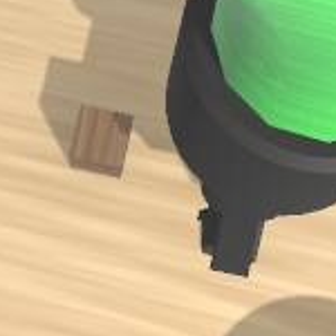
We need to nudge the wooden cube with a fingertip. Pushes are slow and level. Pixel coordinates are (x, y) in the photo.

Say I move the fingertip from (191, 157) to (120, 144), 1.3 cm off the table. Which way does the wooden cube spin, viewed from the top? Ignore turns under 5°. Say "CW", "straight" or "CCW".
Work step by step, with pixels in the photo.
In the photo, it goes mostly left.
The center of mass is at (101, 142).
The push's line passes through the center of mass.
Pushing left, through the center of mass, slides it with almost no turn.
Answer: straight
